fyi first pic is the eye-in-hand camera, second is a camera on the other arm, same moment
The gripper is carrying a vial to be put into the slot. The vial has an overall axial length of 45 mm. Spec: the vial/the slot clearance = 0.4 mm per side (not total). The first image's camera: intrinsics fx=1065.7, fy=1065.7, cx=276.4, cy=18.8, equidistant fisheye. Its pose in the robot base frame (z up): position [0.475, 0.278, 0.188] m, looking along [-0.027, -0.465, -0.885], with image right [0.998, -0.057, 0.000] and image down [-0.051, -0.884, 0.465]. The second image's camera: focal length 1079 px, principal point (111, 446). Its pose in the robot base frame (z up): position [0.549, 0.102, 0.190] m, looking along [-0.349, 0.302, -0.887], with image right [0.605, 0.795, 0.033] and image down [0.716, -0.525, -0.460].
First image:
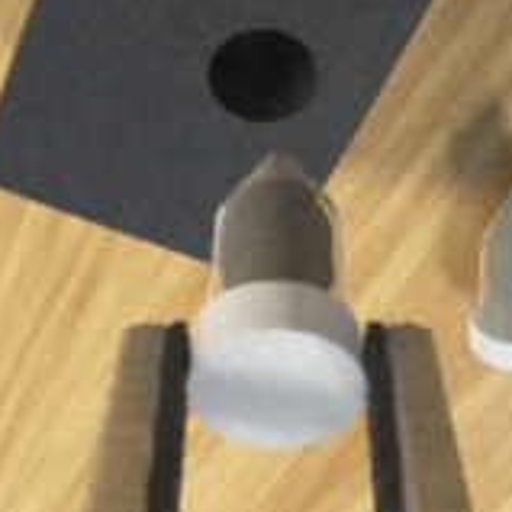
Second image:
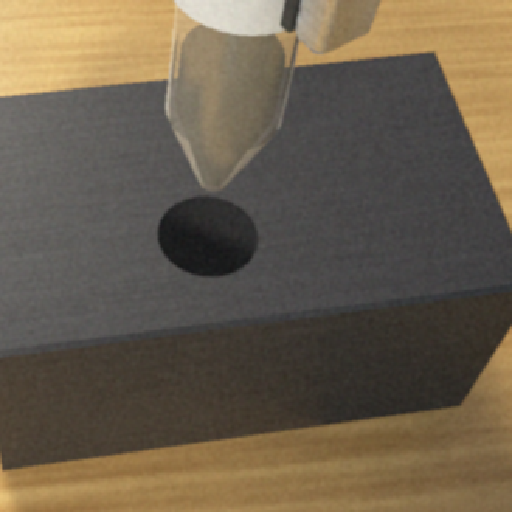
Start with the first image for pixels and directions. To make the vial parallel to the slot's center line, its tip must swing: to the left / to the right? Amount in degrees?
1 degree left

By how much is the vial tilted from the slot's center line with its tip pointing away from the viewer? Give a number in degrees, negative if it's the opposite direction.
0

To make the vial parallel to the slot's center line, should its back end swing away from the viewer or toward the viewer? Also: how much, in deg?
0 degrees

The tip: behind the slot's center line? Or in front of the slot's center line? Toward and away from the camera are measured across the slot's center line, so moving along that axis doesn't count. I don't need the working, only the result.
Behind

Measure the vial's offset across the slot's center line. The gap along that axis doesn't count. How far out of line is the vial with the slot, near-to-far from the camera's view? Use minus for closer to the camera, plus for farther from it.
+3.5 mm

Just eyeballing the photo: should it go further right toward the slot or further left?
It should go further left.

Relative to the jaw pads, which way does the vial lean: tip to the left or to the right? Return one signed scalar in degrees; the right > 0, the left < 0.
1
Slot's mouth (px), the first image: (263, 76)
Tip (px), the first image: (279, 163)
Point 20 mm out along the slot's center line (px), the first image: (261, 148)
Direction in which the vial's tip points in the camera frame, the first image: [0.01, -0.47, 0.89]
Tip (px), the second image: (212, 181)
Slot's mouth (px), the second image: (207, 235)
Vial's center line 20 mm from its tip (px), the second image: (228, 82)
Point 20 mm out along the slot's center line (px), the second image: (222, 155)
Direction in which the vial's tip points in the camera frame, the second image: [-0.03, 0.47, 0.88]
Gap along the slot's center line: 18.7 mm
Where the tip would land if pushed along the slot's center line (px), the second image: (200, 255)
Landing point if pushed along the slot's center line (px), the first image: (279, 95)

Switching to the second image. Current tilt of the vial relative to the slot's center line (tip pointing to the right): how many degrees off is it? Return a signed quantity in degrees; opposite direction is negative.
0

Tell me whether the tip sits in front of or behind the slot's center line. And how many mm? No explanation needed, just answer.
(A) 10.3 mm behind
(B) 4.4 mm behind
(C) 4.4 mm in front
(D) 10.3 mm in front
C

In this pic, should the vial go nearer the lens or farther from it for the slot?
Farther
